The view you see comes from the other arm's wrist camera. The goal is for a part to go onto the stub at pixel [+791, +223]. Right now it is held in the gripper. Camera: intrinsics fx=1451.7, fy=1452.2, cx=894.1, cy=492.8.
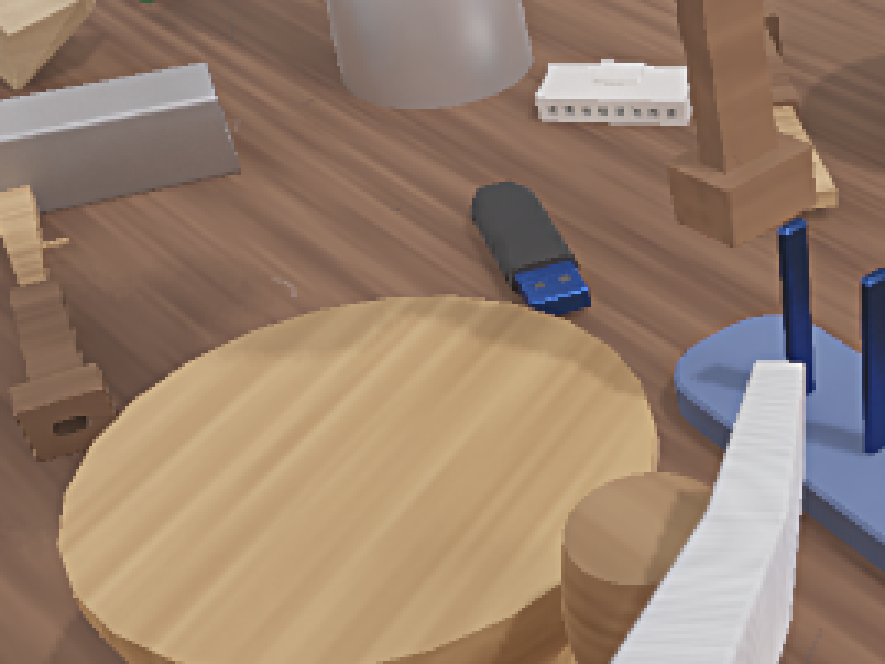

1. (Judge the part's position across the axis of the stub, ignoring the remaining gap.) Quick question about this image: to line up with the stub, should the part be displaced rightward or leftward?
It should be displaced rightward.

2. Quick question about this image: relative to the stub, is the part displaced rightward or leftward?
It's displaced leftward.

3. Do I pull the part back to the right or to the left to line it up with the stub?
right

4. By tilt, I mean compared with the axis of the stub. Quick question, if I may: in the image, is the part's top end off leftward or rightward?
It is off 3° leftward.

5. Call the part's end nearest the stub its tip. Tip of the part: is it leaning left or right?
Right.

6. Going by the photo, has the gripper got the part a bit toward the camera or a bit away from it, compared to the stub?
A bit toward the camera, 43.7 mm.

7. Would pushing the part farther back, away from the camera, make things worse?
No

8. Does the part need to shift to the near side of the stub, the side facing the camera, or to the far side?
far
